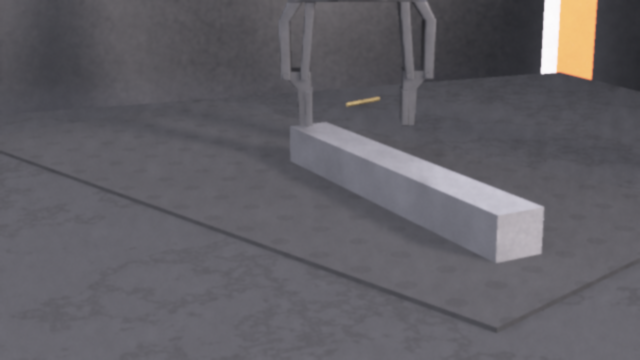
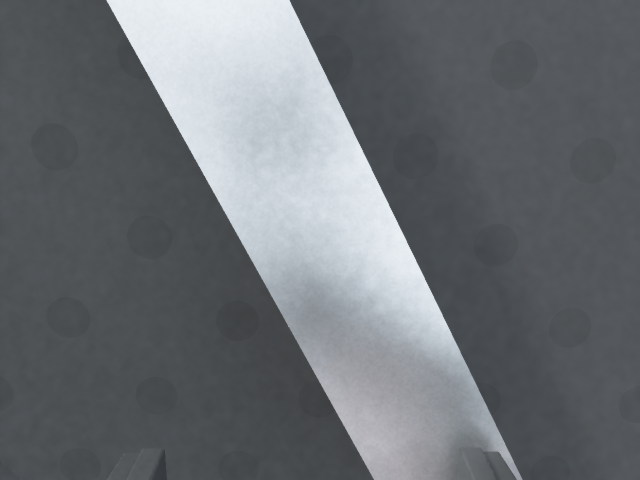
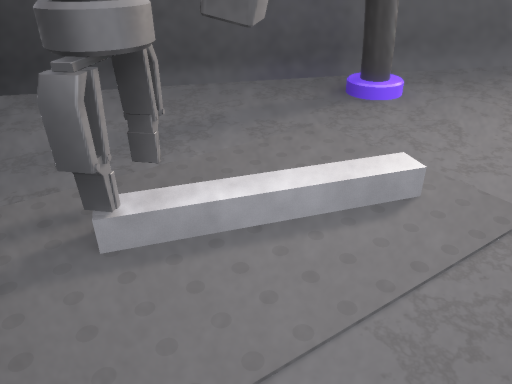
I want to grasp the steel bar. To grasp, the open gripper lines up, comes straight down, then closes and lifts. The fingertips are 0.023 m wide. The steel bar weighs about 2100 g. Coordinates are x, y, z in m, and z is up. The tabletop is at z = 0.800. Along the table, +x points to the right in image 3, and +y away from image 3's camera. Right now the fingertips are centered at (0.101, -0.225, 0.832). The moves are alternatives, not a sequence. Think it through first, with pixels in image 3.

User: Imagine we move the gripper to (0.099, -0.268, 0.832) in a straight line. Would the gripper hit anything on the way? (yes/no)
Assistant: Path of the gripper's tip: (127, 181) to (108, 209)
Height above the table: 0.032 m to 0.032 m
Nothing is in the way.
Answer: no

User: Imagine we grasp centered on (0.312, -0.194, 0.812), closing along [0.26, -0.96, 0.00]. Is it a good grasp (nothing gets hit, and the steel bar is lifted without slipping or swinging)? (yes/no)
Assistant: Open fingertips: (354, 166) and (394, 202)
Their height above the table: 0.012 m
Way in: clear.
The fingers overlap it by 0.017 m from their tips.
Width at the pads: 0.034 m
Once gripped, the pads press on it head-on.
Weight: about 2100 g
Center of mass: (270, 196), 0.098 m horizontally from the middle of where it's gripped
That's more twist than the pads can resist.
Answer: no

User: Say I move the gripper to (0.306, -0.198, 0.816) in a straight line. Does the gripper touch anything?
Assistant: Path of the gripper's tip: (127, 181) to (368, 180)
Height above the table: 0.032 m to 0.016 m
After 0.036 m, a finger hits the steel bar at (167, 208).
Answer: Yes

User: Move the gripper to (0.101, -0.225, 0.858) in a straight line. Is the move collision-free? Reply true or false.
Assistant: Path of the gripper's tip: (127, 181) to (121, 151)
Height above the table: 0.032 m to 0.058 m
Nothing is in the way.
Answer: true
